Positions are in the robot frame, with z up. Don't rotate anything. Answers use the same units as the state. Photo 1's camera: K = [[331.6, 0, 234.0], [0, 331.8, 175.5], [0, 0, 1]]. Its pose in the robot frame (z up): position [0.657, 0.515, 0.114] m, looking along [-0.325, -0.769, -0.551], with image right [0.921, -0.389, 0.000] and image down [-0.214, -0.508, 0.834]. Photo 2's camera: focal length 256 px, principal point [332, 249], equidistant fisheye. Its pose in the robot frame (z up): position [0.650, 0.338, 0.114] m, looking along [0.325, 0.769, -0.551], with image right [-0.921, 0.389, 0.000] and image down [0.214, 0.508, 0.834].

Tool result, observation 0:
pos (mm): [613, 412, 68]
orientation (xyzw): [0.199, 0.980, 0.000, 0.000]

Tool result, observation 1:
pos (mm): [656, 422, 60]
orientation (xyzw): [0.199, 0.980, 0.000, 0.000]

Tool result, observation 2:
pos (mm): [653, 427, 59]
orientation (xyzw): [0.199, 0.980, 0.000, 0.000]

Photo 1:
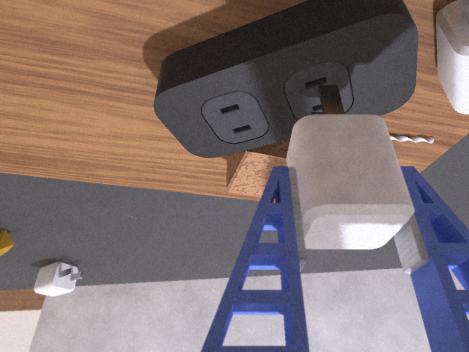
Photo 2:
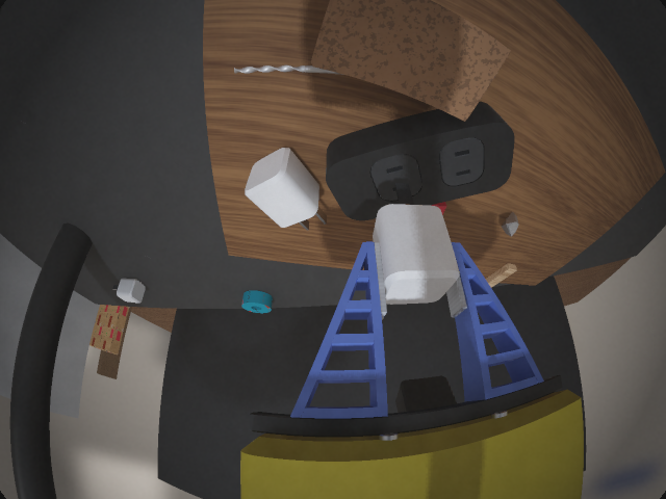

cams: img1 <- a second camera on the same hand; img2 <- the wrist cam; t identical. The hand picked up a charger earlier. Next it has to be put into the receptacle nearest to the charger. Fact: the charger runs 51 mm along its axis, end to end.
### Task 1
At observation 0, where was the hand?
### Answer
[613, 412, 68]
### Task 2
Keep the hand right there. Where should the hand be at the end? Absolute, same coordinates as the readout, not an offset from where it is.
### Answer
[653, 427, 59]
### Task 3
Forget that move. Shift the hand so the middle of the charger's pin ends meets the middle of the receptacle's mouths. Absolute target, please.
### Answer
[652, 424, 53]
